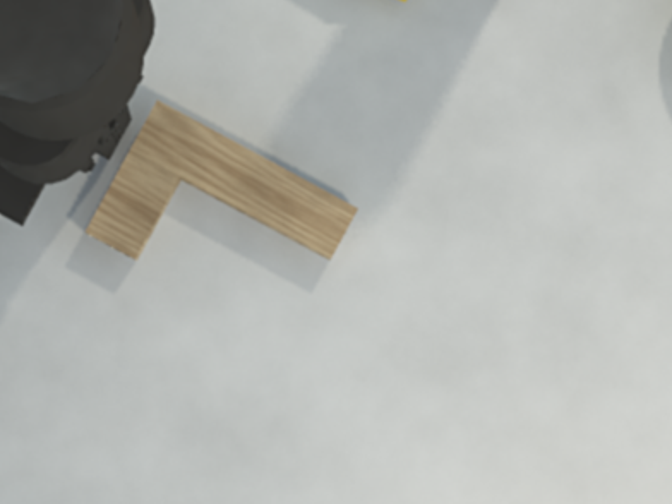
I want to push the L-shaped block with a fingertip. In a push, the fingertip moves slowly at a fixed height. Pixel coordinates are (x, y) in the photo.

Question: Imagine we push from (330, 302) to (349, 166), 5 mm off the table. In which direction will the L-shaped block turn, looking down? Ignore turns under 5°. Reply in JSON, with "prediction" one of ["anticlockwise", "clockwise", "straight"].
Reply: {"prediction": "anticlockwise"}
